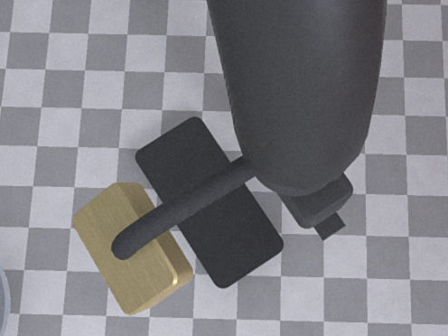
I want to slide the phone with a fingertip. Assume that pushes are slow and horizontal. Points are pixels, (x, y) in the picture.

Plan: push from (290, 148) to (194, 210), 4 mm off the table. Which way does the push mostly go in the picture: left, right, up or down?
left

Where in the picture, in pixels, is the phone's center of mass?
(208, 200)

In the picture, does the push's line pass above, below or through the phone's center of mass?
Through it

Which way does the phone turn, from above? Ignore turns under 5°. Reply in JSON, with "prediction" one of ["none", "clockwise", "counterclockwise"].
{"prediction": "none"}
